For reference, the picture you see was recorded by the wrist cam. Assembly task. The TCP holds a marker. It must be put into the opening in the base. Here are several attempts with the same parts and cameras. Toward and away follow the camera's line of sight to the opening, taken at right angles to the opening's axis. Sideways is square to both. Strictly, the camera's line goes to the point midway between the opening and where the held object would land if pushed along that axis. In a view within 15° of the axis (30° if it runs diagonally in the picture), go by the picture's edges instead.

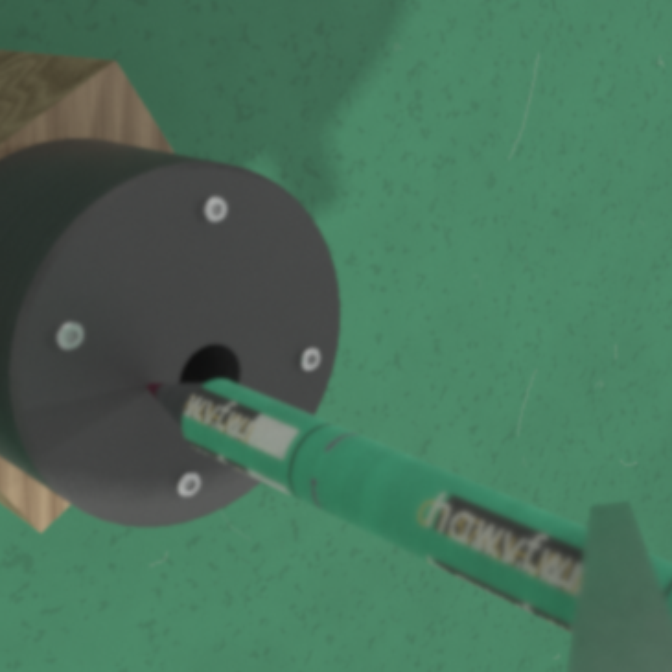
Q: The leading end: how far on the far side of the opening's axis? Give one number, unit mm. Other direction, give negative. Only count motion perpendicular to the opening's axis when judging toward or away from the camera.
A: -10

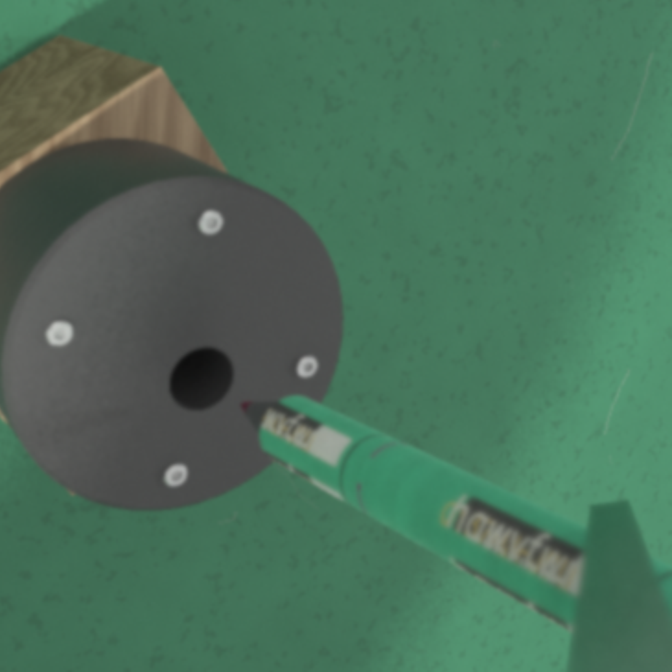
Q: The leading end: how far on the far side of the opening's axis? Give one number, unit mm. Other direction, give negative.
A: 3
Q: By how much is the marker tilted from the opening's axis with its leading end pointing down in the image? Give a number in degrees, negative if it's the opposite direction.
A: 6

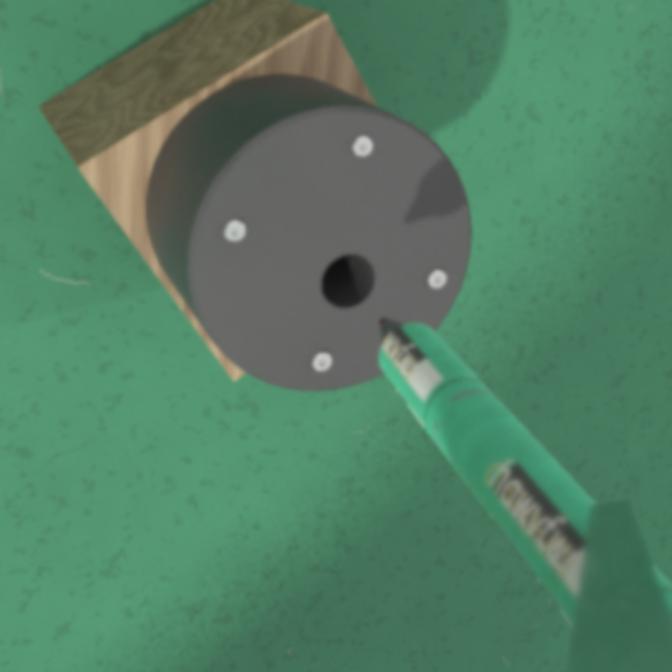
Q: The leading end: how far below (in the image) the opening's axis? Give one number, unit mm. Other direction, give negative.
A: -3
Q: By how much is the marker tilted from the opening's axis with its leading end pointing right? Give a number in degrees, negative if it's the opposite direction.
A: 6

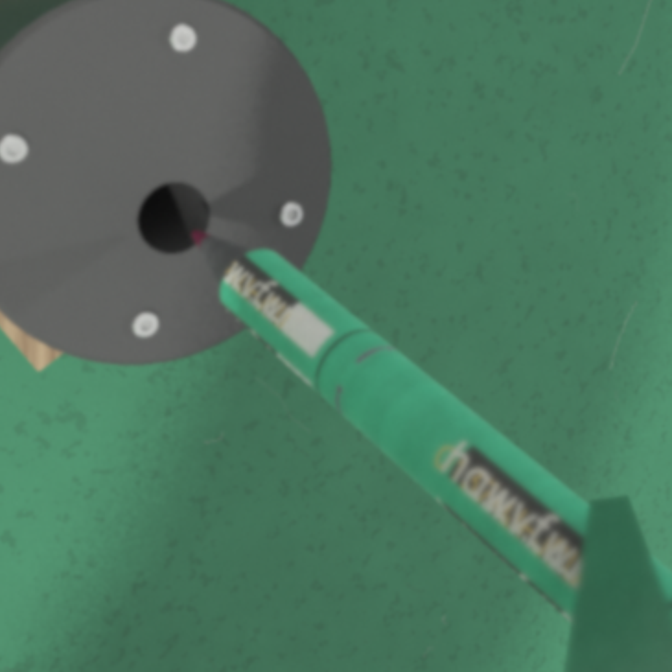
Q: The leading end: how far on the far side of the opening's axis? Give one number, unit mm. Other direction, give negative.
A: 1
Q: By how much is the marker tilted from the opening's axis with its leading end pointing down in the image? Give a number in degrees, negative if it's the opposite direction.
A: -6

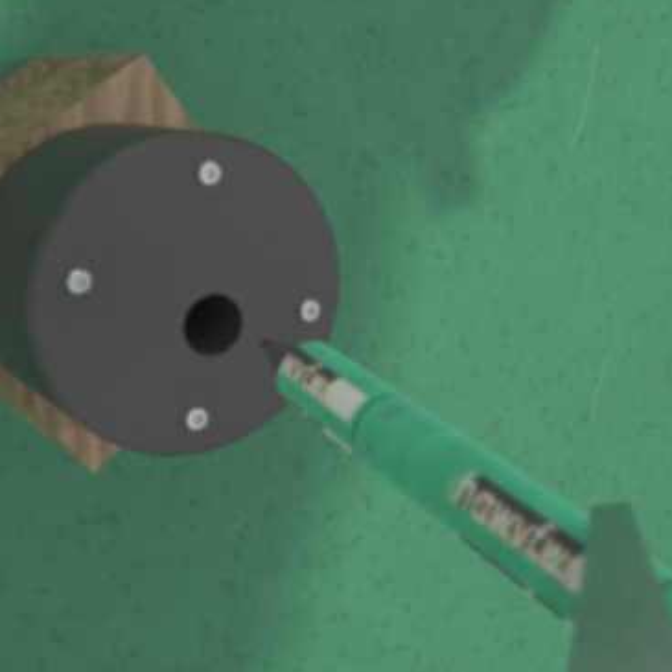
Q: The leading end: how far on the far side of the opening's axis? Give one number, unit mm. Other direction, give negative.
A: -2
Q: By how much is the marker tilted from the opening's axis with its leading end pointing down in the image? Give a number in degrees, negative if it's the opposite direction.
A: -7

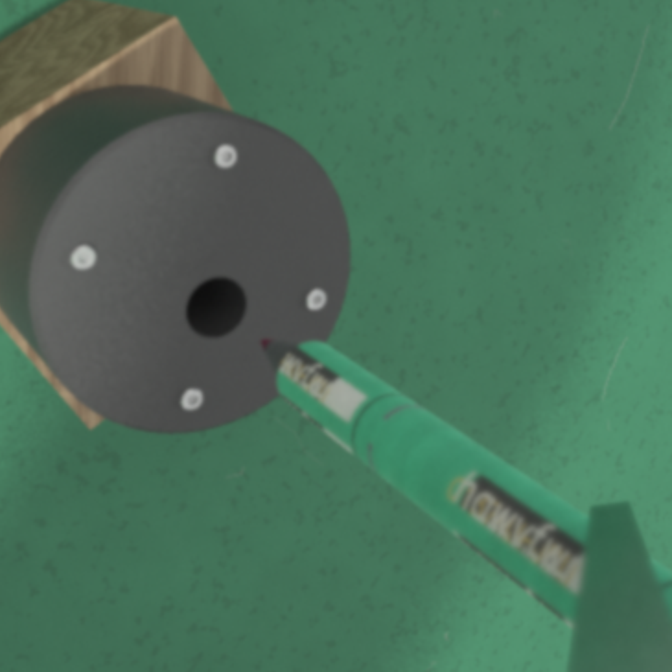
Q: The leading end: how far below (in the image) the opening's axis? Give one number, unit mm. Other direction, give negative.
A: 0
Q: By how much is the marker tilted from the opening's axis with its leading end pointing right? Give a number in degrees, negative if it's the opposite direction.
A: 0
